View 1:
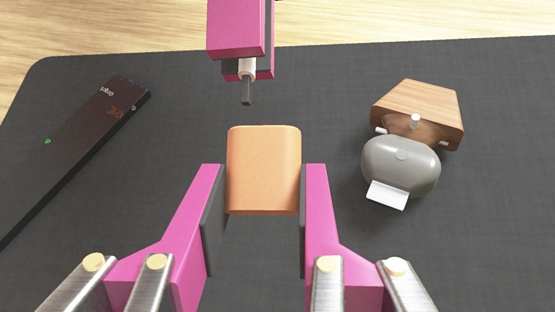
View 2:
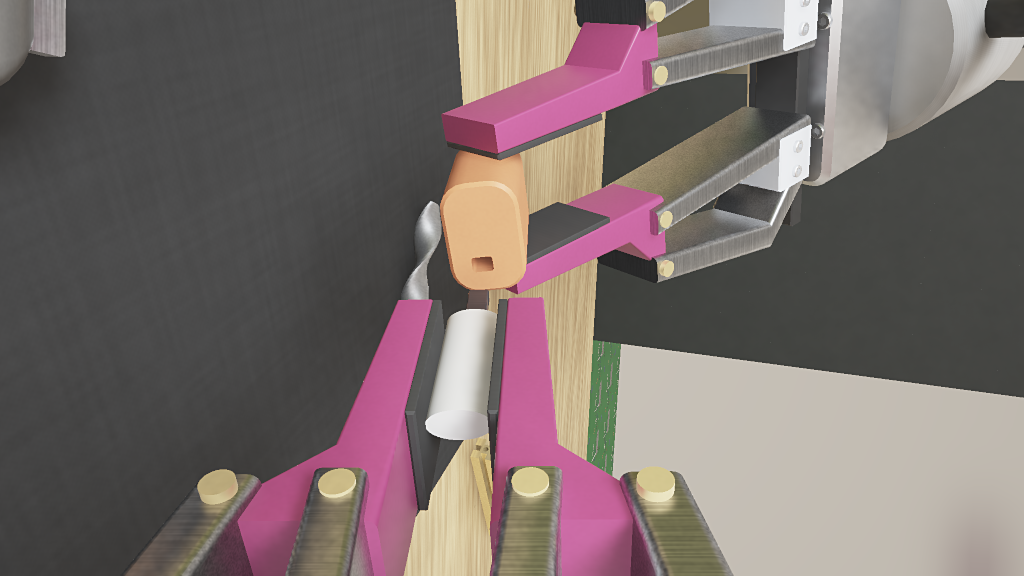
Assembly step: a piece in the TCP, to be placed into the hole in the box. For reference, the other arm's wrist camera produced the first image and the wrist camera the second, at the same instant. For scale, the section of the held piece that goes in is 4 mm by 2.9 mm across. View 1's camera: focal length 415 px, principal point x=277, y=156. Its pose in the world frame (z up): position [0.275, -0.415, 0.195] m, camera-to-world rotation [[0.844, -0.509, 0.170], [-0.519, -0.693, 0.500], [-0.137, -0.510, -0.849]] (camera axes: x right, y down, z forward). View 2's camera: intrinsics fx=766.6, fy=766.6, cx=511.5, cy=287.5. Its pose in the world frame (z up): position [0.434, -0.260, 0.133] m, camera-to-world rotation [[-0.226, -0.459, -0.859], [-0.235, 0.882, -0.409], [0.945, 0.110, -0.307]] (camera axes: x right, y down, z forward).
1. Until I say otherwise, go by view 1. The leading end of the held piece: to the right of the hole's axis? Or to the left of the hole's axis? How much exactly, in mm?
1.5 mm left
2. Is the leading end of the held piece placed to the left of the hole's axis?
Yes
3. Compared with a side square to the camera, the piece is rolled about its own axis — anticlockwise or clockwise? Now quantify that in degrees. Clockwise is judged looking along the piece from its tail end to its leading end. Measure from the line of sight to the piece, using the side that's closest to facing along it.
Unclear from this view: somewhere between 27° clockwise and 15° anticlockwise. A closer look or another angle would help.
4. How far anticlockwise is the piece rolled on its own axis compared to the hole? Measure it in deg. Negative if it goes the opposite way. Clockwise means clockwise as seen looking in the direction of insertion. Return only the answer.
-5
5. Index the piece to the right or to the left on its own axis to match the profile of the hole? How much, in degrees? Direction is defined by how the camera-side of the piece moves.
5° right
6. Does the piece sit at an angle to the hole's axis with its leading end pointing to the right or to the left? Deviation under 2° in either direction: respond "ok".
ok
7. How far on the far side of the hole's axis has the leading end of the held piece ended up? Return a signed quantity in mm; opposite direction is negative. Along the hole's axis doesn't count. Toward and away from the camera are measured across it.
0.3
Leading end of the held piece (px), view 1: x=245, y=103
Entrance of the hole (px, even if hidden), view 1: x=249, y=133
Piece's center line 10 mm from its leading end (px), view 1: x=246, y=78
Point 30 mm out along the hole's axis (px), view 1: x=251, y=56
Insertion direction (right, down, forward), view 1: [-0.02, 0.97, -0.24]
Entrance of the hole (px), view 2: x=482, y=264
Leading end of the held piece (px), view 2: x=479, y=295
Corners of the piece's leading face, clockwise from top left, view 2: x=468, y=289, x=488, y=289, x=489, y=301, x=469, y=302
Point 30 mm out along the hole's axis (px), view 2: x=470, y=338
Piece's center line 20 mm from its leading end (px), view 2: x=470, y=349
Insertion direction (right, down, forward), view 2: [0.04, -0.47, 0.88]
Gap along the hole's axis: 11.2 mm
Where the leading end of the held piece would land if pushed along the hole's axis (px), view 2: x=483, y=270
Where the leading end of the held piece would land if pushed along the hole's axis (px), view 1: x=244, y=133
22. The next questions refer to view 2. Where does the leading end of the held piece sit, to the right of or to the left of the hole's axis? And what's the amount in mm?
0.4 mm right
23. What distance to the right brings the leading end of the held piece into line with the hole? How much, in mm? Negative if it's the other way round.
-0.4
